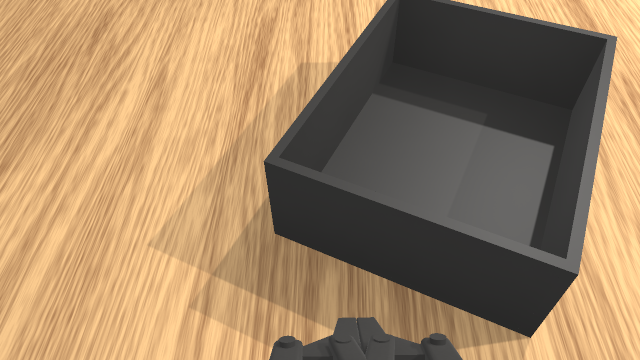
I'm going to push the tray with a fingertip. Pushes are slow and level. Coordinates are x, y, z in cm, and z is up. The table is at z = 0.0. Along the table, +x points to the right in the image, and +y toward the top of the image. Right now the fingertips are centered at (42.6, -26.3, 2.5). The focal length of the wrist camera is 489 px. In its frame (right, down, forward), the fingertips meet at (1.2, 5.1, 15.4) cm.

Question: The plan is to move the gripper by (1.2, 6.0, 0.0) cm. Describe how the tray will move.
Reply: It slides, and turns clockwise by about 5° (seen from above).

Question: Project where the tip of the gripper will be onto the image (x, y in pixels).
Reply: (378, 192)

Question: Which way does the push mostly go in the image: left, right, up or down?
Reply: up

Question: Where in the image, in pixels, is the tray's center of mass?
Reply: (448, 142)
